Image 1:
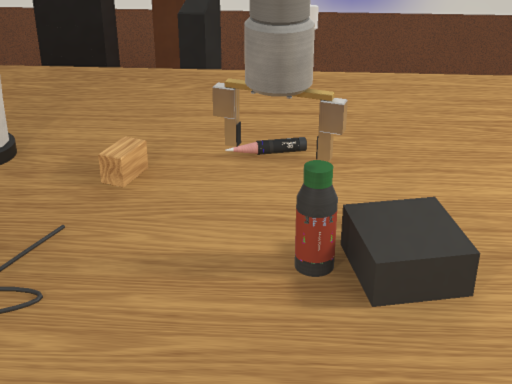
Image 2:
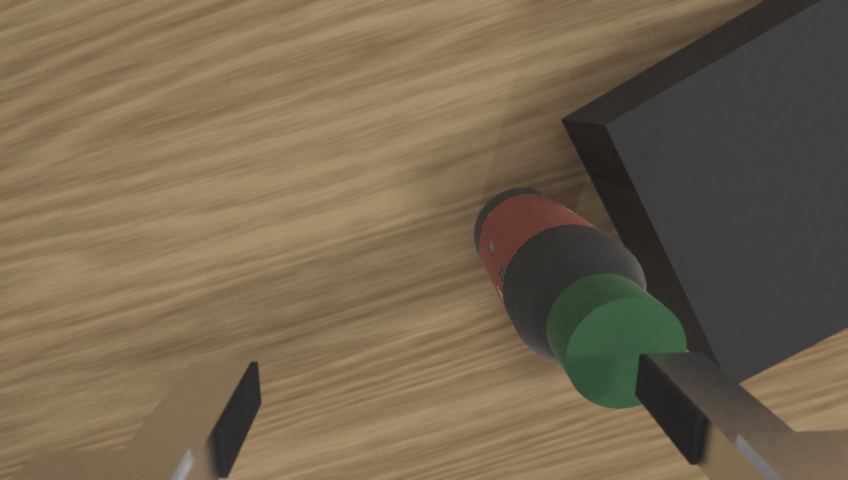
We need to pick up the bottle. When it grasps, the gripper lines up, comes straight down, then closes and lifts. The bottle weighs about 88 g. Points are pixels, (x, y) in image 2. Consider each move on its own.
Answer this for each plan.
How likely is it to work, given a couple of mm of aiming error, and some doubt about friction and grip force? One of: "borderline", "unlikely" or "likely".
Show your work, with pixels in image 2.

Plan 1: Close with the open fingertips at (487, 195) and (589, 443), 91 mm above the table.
Way in: clear.
The fingers overlap it by 22 mm from their tips.
They meet a corner or a slope.
That's too steep for friction to hold.
Answer: unlikely

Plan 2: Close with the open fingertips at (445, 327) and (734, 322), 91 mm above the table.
Way in: clear.
The fingers overlap it by 22 mm from their tips.
Width at the pads: 29 mm
Once gripped, the pads press on it about 25° from head-on.
Weight: about 88 g
Center of mass: (551, 269), 2 mm horizontally from the middle of where it's gripped
The pads can hold that.
Answer: likely

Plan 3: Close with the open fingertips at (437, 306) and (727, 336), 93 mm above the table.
Way in: clear.
The fingers overlap it by 19 mm from their tips.
Width at the pads: 27 mm
Once gripped, the pads press on it head-on.
Weight: about 88 g
Center of mass: (551, 269), 1 mm horizontally from the middle of where it's gripped
The pads can hold that.
Answer: likely

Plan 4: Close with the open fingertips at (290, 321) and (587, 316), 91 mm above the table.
Way in: a finger hits the bottle at (621, 361).
Answer: unlikely
